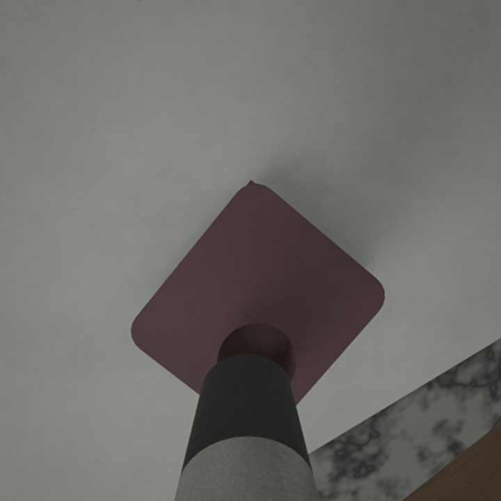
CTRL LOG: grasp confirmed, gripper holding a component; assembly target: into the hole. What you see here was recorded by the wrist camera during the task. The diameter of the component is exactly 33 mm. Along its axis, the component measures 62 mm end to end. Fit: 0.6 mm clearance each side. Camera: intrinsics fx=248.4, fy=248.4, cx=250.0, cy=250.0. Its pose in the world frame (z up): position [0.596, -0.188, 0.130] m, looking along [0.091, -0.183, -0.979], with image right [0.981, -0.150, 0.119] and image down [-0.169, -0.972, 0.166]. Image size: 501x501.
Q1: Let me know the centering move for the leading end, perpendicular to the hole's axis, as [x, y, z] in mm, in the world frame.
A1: [4.7, 2.1, 0.2]
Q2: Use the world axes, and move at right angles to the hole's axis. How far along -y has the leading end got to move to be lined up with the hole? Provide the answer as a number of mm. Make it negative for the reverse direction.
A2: -2.1
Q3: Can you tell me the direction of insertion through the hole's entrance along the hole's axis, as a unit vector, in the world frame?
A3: [0.10, -0.11, -0.99]
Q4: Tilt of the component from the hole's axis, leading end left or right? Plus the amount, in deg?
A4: 0°
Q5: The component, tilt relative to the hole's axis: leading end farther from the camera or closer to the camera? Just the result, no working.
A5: Closer
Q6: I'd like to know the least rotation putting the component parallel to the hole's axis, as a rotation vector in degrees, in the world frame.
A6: [-6, 0, -1]
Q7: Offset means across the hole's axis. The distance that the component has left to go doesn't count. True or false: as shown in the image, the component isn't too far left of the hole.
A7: False
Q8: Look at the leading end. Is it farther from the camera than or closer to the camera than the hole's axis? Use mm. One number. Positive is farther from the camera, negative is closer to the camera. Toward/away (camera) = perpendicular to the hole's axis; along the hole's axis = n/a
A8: +2.7
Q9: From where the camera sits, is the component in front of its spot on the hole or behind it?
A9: behind
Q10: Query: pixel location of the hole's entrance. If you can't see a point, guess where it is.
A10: [256, 362]
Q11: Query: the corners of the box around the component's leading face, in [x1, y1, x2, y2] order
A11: [200, 353, 291, 432]
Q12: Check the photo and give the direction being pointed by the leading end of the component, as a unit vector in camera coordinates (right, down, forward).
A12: [-0.02, -0.18, 0.98]
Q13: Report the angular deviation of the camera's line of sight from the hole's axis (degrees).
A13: 29
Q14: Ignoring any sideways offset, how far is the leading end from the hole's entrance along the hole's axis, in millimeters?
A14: 17.2 mm
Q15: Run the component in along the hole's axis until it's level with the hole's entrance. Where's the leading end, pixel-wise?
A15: [246, 368]
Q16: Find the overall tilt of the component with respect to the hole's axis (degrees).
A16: 6
